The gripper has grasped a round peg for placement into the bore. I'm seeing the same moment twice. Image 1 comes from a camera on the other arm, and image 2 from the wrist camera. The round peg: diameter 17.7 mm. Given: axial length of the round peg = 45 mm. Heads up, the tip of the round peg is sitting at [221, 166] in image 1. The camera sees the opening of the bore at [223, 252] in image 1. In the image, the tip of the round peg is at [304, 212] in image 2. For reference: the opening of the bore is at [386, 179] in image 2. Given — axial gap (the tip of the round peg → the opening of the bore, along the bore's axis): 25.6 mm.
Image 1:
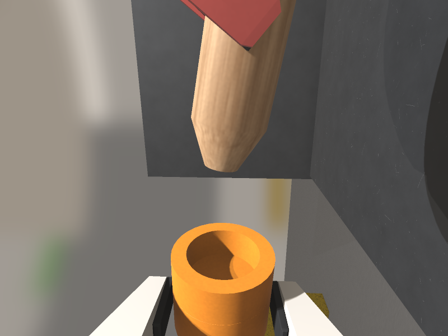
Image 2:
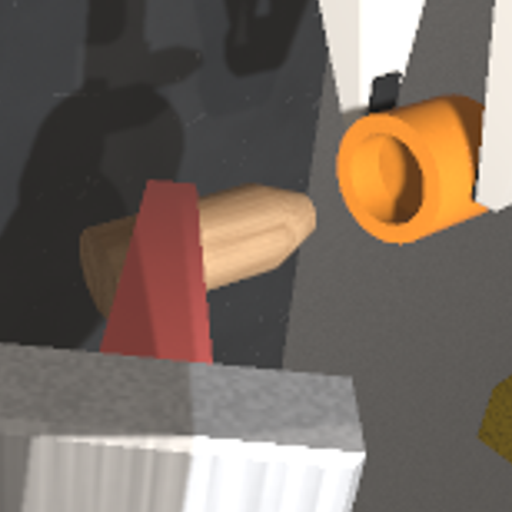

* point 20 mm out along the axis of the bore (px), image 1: [225, 187]
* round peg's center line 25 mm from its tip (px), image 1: [241, 57]
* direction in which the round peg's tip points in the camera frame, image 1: [-0.18, 0.94, 0.30]
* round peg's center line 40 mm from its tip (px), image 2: [124, 267]
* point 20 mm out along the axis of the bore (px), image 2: [319, 202]
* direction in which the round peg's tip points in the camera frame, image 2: [0.89, -0.24, 0.38]
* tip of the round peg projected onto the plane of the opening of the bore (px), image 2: [390, 182]
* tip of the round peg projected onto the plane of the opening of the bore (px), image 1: [218, 251]
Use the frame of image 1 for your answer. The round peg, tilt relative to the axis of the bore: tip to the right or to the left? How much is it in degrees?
left, 8.4 degrees
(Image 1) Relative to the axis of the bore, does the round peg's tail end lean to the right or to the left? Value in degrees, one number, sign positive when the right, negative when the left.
8.4
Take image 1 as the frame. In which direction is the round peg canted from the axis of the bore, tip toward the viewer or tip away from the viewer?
toward
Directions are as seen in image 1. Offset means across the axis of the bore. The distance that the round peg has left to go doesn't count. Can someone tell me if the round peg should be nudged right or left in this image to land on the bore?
It should be nudged right.
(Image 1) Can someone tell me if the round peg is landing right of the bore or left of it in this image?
It's landing left of it.
